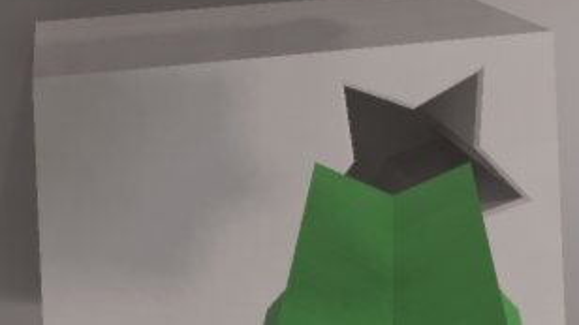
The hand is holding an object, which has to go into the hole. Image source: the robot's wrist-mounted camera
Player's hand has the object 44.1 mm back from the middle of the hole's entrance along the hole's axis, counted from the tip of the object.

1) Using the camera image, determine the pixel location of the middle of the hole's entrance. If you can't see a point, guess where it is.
(416, 175)
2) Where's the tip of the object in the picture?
(392, 265)
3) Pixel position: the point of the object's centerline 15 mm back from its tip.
(392, 301)
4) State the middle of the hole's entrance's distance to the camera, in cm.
25.7 cm
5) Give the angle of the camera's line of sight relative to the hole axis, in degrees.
22.6 degrees
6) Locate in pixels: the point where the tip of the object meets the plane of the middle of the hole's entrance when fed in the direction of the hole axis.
(332, 189)
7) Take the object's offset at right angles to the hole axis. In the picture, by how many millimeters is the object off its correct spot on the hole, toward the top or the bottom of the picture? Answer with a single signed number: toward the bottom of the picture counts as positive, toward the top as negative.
+1.4 mm
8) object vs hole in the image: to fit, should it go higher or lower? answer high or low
high
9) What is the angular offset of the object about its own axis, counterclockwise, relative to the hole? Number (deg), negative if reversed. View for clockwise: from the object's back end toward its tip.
-2.4
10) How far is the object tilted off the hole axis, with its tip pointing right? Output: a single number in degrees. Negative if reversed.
+15.5
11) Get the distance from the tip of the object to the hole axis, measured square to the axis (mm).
17.3 mm
